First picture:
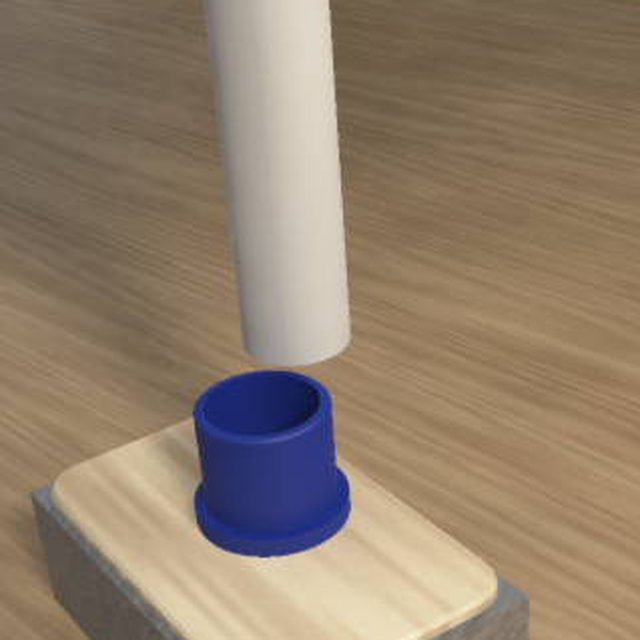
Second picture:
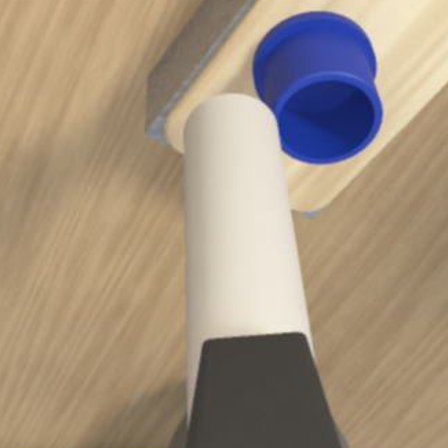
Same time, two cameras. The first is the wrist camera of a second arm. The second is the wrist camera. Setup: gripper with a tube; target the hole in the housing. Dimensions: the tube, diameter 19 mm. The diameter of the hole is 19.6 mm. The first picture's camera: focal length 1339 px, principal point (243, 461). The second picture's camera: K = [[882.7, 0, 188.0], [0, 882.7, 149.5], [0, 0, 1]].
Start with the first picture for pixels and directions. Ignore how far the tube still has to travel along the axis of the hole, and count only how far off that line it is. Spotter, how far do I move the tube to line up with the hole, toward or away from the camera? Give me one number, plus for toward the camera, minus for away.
+18.2 mm
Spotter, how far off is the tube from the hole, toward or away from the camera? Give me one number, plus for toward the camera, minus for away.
-18.2 mm
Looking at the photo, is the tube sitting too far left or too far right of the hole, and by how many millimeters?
Too far right, 7.0 mm
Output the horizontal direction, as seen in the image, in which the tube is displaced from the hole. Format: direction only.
right
